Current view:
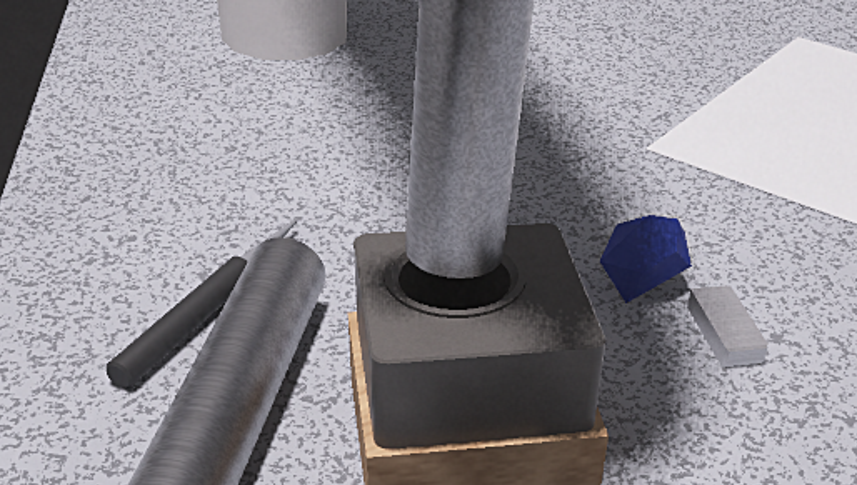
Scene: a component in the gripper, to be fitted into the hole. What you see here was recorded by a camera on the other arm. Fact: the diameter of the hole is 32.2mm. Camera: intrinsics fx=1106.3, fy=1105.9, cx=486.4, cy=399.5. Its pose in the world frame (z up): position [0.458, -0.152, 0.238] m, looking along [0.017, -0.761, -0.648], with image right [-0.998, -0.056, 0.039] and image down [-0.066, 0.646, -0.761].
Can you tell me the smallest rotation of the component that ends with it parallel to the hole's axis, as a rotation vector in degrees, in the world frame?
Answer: [-1, 3, 0]
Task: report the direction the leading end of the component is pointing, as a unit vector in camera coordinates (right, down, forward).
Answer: [-0.10, 0.77, 0.63]
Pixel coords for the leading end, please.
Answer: (454, 250)
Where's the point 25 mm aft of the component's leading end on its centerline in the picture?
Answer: (461, 170)
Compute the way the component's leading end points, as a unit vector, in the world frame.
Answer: [0.06, 0.02, -1.00]
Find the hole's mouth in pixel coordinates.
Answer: (455, 272)
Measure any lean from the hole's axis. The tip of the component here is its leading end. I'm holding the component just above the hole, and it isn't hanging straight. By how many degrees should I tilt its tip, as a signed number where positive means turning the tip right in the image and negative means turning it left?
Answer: 3.3°
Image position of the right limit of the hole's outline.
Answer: (511, 274)
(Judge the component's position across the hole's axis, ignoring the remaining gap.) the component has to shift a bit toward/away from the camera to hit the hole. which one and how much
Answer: away, 1.8 mm
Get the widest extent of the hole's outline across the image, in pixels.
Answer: 113
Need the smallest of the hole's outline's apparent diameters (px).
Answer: 63
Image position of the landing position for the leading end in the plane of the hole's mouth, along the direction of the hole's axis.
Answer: (453, 276)
